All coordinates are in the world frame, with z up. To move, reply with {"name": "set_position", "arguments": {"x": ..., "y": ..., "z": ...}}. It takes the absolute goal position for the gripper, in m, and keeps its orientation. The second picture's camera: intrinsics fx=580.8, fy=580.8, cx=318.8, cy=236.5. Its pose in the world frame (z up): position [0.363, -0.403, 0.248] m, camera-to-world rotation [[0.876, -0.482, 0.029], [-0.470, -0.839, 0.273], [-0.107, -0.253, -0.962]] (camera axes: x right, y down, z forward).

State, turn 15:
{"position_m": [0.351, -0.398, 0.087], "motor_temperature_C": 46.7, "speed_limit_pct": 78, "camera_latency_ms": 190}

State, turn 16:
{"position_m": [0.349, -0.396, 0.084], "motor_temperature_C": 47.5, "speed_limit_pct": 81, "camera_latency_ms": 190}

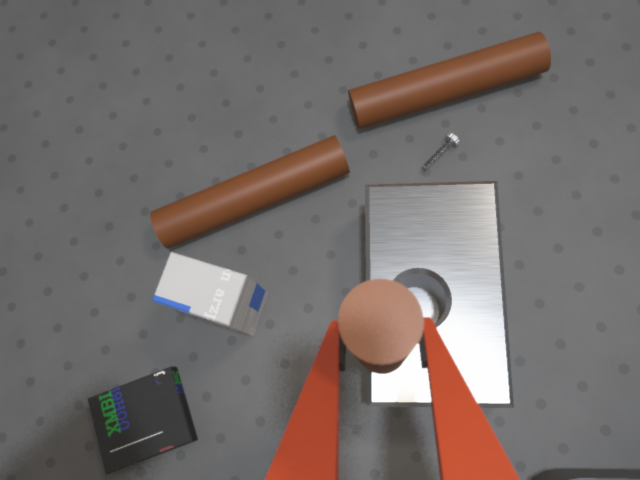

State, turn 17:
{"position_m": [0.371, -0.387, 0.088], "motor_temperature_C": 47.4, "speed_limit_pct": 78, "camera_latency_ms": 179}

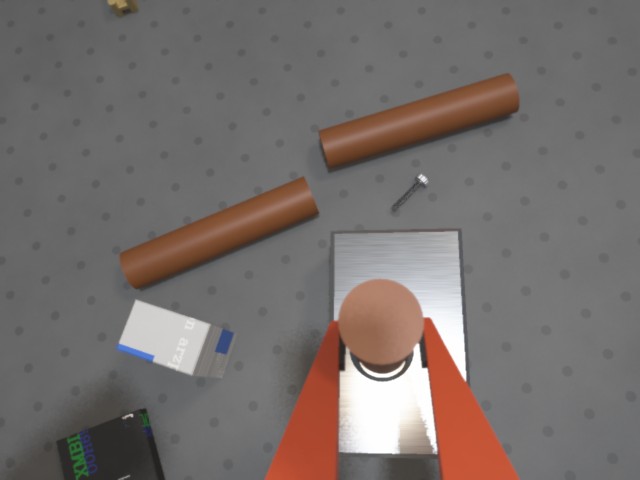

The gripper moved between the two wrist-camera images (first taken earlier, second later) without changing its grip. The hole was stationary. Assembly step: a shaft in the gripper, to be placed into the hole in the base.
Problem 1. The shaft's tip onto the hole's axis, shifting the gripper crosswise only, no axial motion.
{"name": "set_position", "arguments": {"x": 0.371, "y": -0.387, "z": 0.088}}
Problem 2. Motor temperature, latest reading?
47.4 C
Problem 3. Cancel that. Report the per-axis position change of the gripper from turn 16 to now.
[0.022, 0.009, 0.004]
